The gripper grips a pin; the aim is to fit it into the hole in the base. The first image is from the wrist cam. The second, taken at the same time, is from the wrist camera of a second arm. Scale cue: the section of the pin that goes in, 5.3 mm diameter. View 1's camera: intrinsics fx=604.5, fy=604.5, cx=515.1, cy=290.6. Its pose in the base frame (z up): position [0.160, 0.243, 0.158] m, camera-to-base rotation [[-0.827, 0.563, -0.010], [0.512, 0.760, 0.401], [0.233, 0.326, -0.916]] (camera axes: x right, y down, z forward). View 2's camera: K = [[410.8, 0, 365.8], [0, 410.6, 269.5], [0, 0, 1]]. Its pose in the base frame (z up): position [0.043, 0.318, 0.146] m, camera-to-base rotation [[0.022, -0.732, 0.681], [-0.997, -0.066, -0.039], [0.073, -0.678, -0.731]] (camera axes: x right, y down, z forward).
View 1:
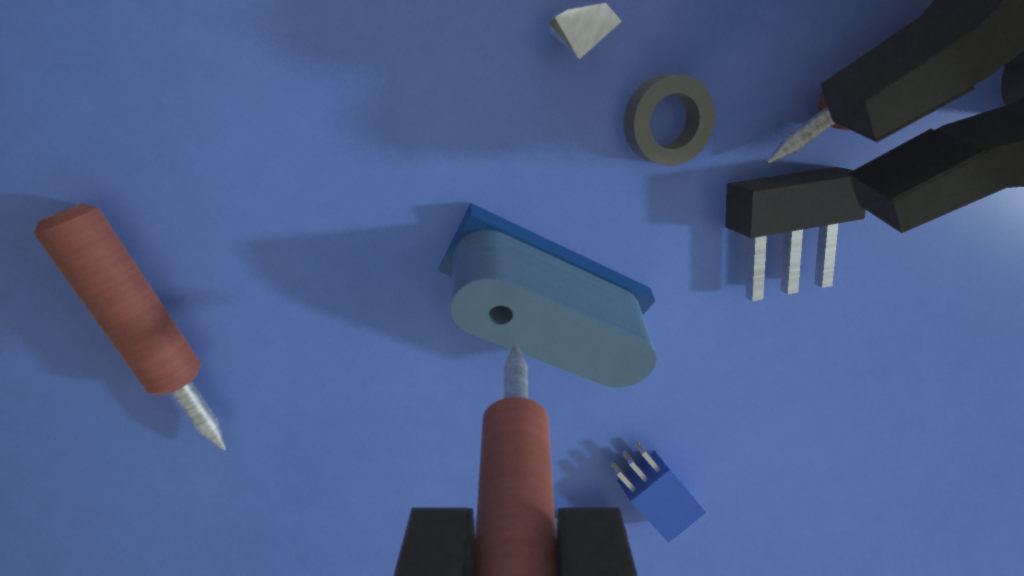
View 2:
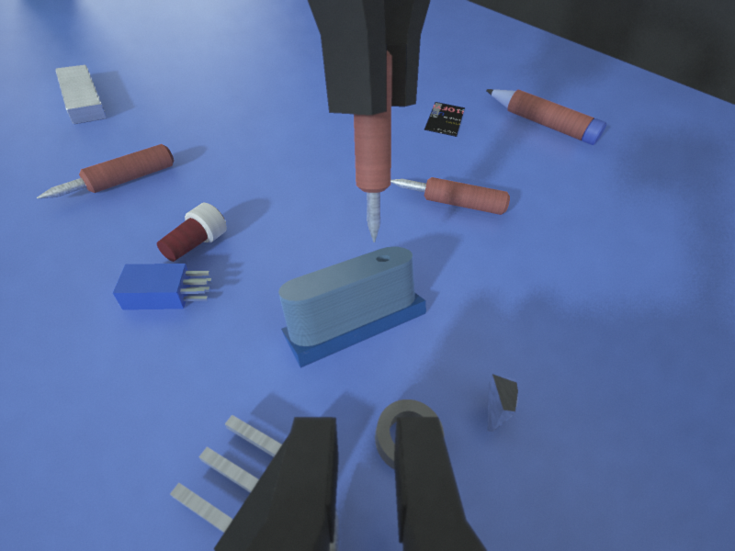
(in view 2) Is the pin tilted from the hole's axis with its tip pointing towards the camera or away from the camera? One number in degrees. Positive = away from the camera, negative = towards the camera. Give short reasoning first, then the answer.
If it were straight, the pin would be seen about 65° from end-on
It's seen about 66° from end-on
Its rear end leans 66 - 65 = 1° away from the camera, so its tip points towards the camera
Answer: -1
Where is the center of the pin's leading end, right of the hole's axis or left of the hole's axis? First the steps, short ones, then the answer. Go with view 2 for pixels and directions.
Tip at [374, 242], hole at [383, 258]
Gap along the axis ≈ 8.8 mm
Pushed straight in, it lands at [376, 261]
Its miss has a component of 7.4 px left
Scale that way ≈ 2.39 px/mm
Offset = 7.4 / 2.39 = 3.1 mm
Answer: Left
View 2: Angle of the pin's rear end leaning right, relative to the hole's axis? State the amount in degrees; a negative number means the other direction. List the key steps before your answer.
Tip at [374, 242]
30 mm back along its center line: [373, 168]
If it were straight, that would be at [366, 169]
The difference has a component of 6.6 px right
At about 2.69 px/mm, that's 6.6 / 2.69 = 2.5 mm
Its rear end leans asin(2.5 / 30) = 5° that way, so its tip points left
Answer: 5
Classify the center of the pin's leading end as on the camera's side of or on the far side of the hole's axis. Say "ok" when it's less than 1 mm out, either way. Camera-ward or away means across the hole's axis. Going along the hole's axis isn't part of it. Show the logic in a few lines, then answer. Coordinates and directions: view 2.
View 2: tip at [374, 242], hole at [383, 258]
View 1: tip at [515, 344], hole at [500, 315]
Let g be the gap along the axis, d the offset away from view 2's camera, and s the offset to the right in view 2
s ≈ -3.1 mm
In view 2 it looks 7.0 mm out along the axis: 0.89 g + 0.46 d = 7.0
In view 1 it looks 3.1 mm across the axis (right is positive): -0.87 d - 0.5 s = 3.1
Solving: g = 8.8 mm, d = -1.8 mm
Answer: Camera's side
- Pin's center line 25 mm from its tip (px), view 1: [515, 424]
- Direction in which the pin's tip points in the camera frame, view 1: [0.00, -0.57, 0.83]
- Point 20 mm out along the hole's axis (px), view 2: [379, 214]
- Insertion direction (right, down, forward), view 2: [0.10, 0.87, 0.48]
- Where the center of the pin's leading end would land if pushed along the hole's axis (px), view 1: [513, 320]
